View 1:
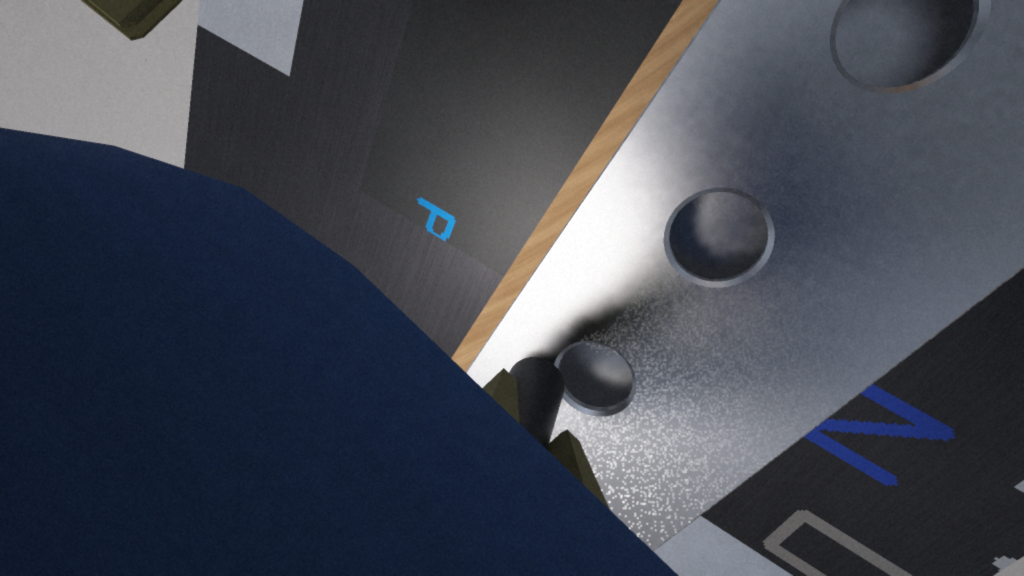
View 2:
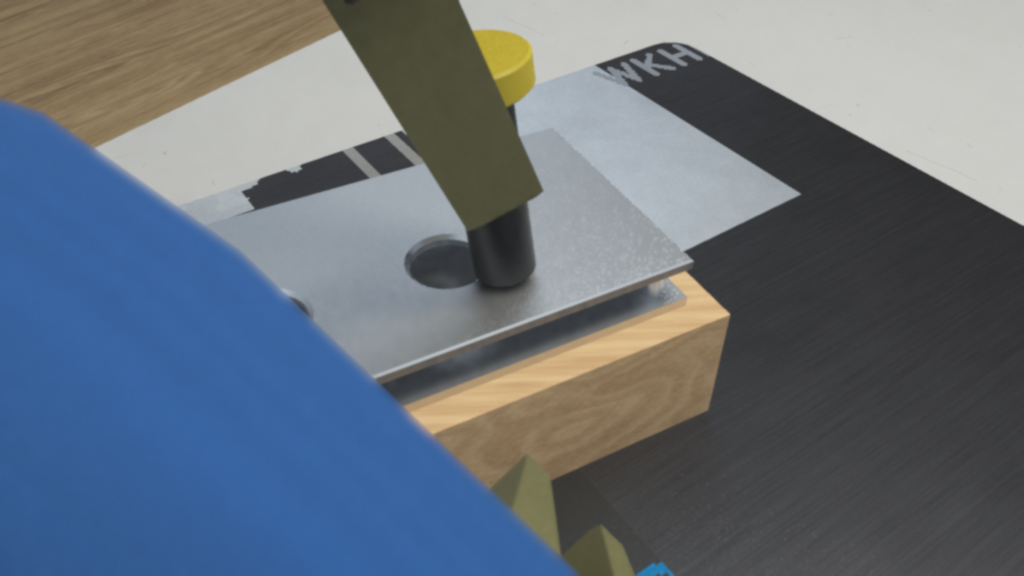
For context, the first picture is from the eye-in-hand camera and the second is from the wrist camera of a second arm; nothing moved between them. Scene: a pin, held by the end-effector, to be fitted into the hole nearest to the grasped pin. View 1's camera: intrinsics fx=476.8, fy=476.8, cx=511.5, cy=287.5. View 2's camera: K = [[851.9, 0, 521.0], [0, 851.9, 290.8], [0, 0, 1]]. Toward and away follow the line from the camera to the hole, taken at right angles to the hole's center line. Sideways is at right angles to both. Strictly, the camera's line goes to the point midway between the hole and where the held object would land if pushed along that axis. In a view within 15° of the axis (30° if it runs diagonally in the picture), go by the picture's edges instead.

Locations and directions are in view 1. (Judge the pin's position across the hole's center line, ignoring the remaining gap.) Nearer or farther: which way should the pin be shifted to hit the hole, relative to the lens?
Nearer
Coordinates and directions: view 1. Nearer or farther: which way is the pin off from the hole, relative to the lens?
Farther
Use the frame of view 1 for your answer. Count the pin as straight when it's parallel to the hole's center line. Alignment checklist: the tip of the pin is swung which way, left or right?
left
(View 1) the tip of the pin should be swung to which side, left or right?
right
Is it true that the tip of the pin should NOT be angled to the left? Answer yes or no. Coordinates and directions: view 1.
yes
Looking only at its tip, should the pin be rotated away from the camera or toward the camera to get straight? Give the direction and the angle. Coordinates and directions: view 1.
Toward the camera, 4°
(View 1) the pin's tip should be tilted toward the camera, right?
yes
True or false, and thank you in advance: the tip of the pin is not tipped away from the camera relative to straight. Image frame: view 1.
False
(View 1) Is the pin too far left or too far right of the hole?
left
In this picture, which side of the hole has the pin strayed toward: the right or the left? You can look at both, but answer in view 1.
It has strayed toward the left.
